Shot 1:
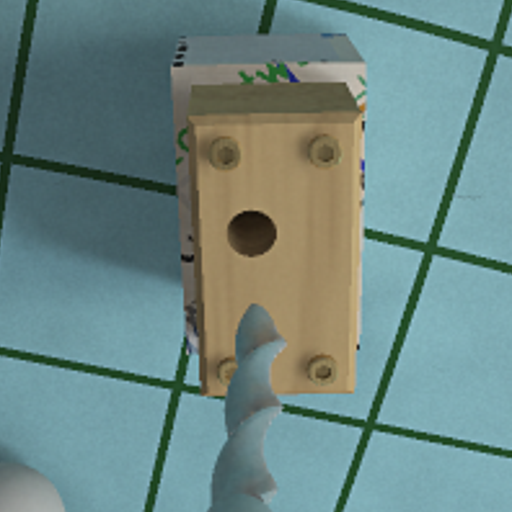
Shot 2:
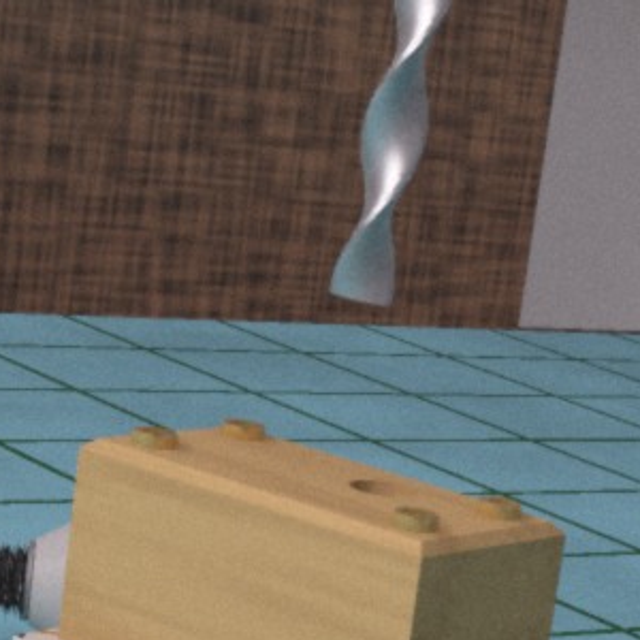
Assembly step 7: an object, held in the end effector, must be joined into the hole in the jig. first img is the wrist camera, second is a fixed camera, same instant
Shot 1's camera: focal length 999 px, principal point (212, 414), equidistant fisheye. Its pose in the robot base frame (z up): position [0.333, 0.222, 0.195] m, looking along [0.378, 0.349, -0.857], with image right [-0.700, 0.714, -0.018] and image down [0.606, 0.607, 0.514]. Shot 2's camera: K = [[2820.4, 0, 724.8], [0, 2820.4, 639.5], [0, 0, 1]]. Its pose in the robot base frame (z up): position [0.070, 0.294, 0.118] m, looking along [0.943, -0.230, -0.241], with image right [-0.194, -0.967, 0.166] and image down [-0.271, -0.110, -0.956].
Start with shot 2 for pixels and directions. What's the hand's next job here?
Swing the object's back end 4 deg to the left and 2 deg toward the viewer, pivoting on its leading end. Move the object 5.3 mm to the right and 2.7 mm toward the viewer. Then push it straight in.
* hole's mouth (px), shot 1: (251, 233)
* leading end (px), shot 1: (262, 324)
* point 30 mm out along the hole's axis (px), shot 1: (255, 319)
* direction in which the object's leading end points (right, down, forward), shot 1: [0.09, -0.49, 0.87]
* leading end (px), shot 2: (359, 299)
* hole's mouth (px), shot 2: (383, 488)
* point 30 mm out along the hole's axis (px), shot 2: (422, 212)
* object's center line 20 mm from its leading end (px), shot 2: (398, 113)
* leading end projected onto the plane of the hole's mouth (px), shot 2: (335, 476)
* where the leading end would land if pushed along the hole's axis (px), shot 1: (259, 269)
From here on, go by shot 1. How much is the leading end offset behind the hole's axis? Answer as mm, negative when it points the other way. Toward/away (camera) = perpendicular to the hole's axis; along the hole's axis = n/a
5.9
